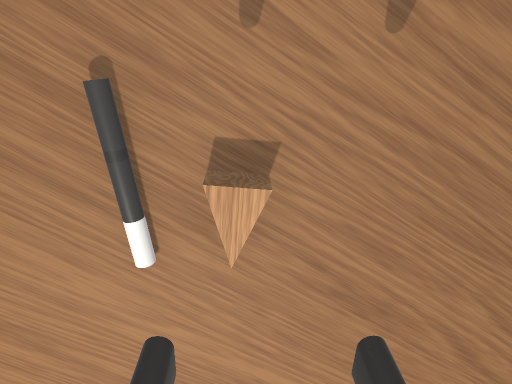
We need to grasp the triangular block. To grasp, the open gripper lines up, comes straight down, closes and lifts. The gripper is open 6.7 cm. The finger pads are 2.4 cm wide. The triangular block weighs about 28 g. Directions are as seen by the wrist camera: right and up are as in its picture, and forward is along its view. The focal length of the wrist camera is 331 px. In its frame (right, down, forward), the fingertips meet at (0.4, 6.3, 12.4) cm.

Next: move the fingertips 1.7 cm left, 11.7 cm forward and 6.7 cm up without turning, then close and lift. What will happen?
It's held firmly, and lifts cleanly.

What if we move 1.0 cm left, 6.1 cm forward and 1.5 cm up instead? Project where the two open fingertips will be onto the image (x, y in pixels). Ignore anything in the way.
(185, 276) and (304, 277)

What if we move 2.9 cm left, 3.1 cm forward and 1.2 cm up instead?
(129, 299) and (273, 299)

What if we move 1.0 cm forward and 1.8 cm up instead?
(181, 302) and (346, 302)

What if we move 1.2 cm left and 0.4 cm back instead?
(139, 366) and (325, 364)

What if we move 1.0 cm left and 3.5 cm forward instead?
(171, 322) and (311, 322)

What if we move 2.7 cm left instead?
(103, 360) and (283, 359)

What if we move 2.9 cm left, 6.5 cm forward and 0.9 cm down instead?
(152, 318) and (270, 318)
